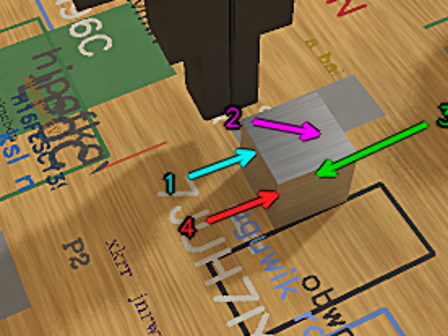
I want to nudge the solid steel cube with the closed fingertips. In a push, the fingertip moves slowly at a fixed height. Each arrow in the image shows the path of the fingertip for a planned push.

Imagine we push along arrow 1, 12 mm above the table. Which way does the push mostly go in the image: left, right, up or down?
right

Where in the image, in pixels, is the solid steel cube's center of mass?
[295, 161]

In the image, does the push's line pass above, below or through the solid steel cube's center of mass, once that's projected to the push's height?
Above it

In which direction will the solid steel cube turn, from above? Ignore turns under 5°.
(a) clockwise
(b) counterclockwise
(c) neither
a
